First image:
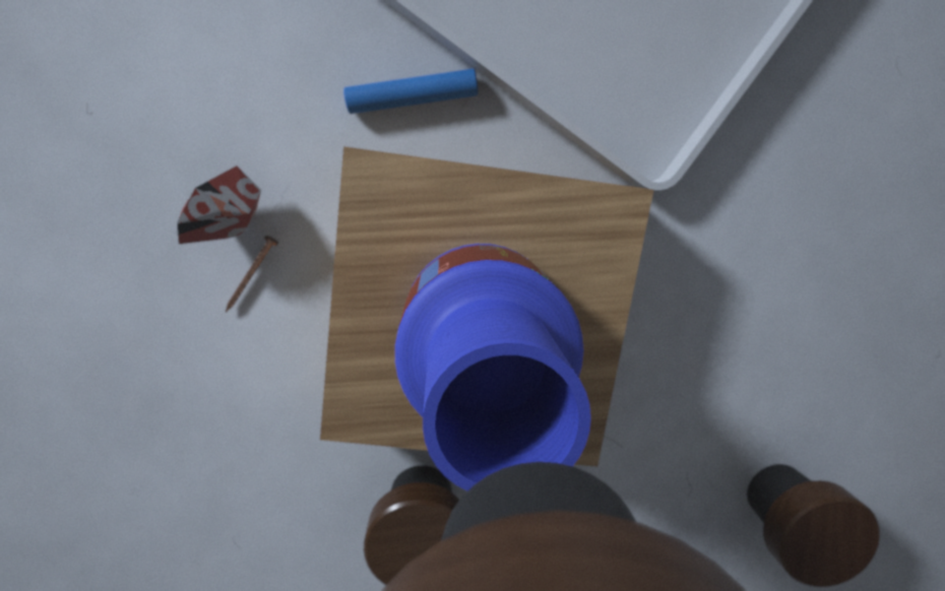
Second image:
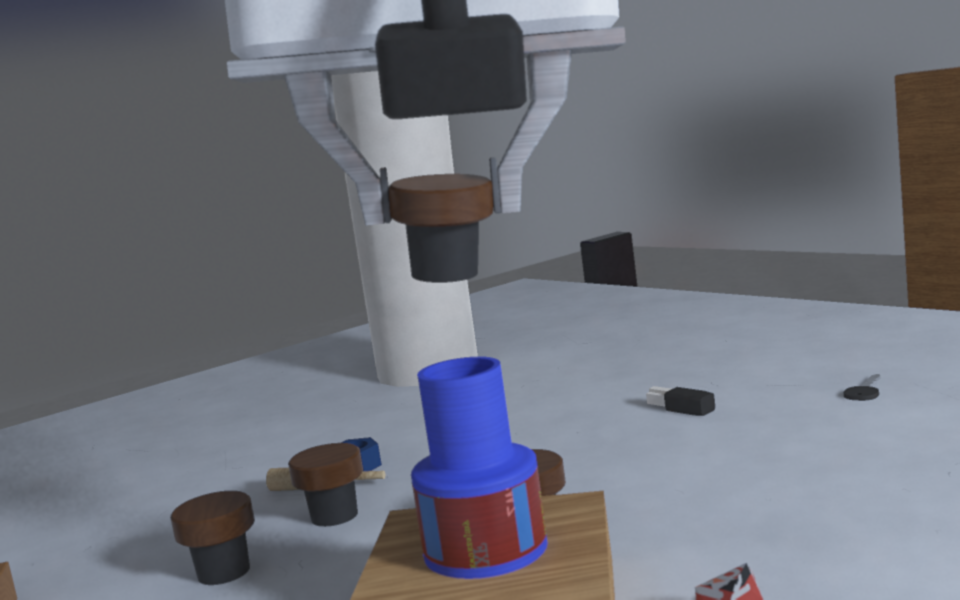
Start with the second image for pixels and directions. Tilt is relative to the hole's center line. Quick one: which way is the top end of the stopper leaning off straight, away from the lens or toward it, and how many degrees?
Toward the lens, 5°

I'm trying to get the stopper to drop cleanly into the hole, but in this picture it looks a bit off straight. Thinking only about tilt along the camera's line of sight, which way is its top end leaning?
Toward the camera

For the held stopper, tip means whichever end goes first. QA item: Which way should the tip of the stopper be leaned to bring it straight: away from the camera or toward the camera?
The tip should be leaned 5° toward the camera.

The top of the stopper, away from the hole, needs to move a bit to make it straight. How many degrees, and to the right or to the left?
6° to the left

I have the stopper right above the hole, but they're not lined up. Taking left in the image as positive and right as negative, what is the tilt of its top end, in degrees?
-6°

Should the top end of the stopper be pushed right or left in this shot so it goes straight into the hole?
Left.
